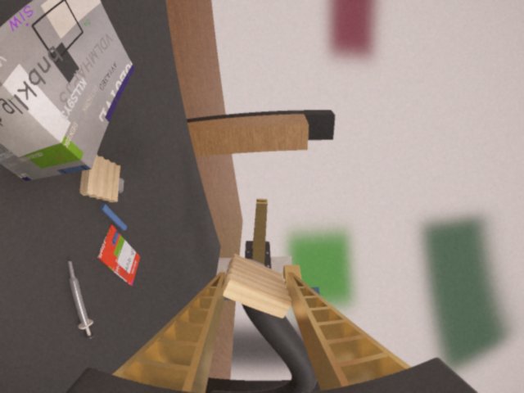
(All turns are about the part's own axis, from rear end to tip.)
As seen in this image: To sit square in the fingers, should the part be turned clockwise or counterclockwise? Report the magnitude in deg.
counterclockwise, 24°
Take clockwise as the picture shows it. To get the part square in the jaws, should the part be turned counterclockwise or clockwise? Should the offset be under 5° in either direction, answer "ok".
counterclockwise
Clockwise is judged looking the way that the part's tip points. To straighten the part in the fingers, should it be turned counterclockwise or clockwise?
counterclockwise
